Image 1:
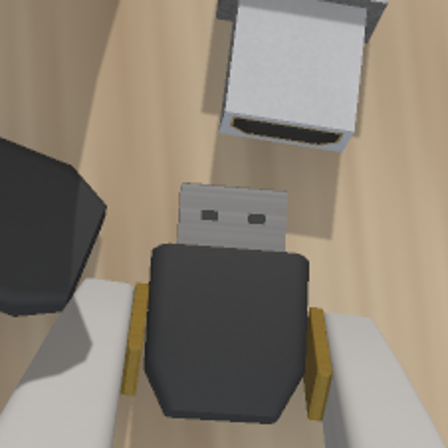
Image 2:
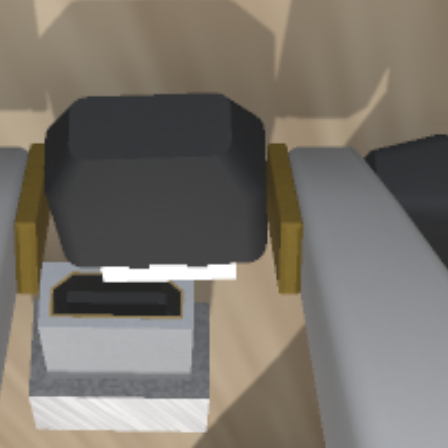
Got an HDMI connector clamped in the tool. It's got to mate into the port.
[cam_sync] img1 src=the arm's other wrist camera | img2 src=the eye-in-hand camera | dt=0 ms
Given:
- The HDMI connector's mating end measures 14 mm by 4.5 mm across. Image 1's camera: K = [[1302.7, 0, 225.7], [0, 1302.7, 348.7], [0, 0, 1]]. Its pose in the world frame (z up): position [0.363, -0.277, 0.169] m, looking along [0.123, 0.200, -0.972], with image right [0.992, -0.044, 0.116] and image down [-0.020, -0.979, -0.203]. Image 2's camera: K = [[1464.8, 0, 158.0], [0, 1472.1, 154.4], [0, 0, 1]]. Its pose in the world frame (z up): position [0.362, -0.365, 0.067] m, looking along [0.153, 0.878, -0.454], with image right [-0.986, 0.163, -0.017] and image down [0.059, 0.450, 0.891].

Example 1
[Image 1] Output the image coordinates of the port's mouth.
(285, 132)
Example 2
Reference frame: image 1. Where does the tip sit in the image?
(233, 191)
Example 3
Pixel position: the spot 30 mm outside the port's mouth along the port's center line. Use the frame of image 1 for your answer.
(260, 348)
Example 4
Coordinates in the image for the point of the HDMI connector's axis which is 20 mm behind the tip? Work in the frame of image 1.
(225, 338)
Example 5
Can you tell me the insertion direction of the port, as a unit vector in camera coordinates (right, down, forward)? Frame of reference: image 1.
[0.12, -0.97, 0.22]
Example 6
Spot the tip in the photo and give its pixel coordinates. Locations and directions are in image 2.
(170, 261)
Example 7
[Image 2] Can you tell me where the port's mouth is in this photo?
(116, 295)
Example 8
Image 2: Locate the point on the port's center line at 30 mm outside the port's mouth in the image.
(108, 176)
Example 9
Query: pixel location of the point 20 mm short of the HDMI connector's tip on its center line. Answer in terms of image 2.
(157, 178)
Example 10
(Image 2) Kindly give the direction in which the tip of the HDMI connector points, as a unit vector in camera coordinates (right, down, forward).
[0.07, 0.46, 0.89]
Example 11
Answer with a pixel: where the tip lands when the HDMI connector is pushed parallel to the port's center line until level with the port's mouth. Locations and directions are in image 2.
(169, 294)
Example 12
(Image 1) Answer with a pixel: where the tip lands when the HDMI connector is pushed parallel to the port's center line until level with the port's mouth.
(241, 126)
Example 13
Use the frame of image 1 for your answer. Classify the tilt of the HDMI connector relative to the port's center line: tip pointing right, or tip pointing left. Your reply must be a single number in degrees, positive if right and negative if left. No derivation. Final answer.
-3.9
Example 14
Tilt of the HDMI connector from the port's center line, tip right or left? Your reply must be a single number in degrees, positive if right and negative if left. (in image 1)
-3.9
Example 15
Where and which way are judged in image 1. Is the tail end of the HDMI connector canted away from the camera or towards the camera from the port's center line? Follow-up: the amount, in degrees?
0.7 degrees away
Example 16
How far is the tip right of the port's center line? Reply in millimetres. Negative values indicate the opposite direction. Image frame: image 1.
-6
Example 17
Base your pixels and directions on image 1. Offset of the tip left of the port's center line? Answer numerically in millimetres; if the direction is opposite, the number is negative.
6
